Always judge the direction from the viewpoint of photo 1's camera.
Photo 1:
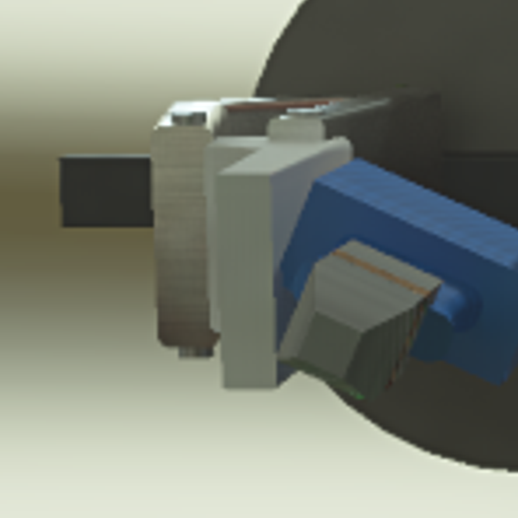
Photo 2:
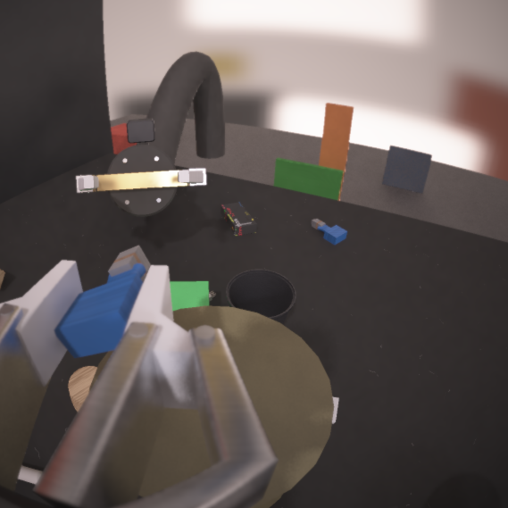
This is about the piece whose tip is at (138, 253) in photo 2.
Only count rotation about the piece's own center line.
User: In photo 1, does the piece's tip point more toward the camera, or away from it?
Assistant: Toward
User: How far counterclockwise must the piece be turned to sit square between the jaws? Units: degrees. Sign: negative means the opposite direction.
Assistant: 24
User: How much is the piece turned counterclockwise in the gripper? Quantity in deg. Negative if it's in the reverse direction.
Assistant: -24
